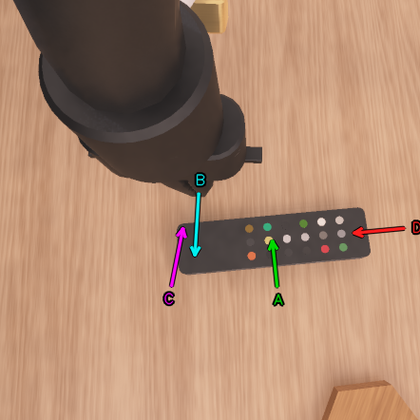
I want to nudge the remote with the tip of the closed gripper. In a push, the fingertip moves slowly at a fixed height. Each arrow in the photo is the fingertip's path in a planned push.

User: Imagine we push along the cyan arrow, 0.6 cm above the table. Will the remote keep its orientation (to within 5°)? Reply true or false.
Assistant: false
